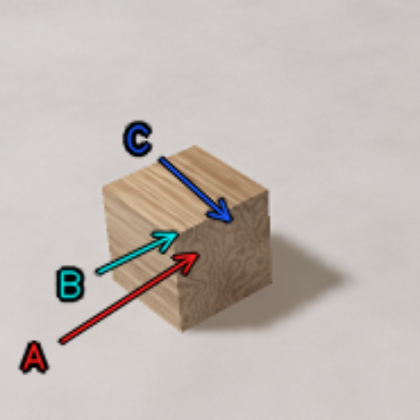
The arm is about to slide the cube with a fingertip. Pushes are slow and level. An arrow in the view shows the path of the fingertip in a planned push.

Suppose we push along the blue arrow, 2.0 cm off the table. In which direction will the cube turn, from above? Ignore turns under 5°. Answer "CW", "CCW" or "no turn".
CW
